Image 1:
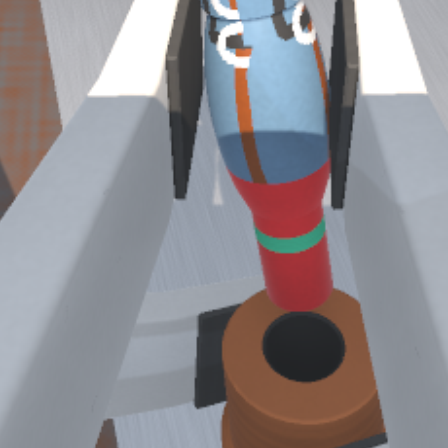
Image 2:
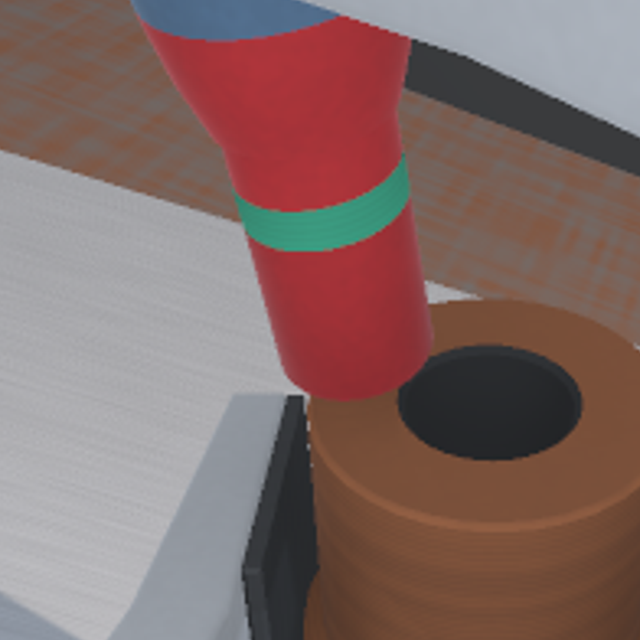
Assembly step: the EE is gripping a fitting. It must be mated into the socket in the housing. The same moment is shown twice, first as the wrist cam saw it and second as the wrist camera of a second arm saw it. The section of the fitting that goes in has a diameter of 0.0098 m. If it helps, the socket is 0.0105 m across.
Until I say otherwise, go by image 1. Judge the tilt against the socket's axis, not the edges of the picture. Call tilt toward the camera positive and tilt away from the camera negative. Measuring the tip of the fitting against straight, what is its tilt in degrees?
+6°
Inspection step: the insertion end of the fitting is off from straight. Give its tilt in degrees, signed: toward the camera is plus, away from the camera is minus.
6°
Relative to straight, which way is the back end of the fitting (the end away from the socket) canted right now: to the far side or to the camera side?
Far side
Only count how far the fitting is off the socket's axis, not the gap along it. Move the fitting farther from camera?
No
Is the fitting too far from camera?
Yes
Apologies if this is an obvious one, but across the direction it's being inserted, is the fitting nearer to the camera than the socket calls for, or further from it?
further
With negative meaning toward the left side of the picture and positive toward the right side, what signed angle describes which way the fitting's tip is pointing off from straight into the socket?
+6°
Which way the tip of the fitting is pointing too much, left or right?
It points too much to the right.
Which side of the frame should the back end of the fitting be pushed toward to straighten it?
Right
